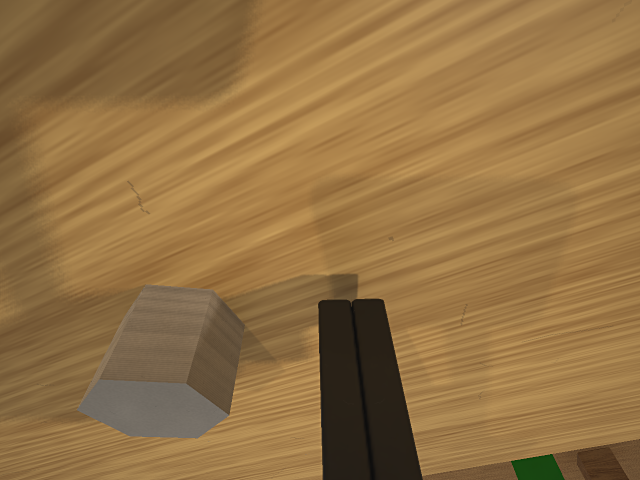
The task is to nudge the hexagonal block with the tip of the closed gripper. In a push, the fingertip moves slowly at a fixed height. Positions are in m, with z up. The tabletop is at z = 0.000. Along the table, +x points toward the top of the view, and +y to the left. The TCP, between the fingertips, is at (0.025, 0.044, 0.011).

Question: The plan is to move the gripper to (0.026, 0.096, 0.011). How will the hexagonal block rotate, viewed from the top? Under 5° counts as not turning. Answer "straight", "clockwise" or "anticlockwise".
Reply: anticlockwise
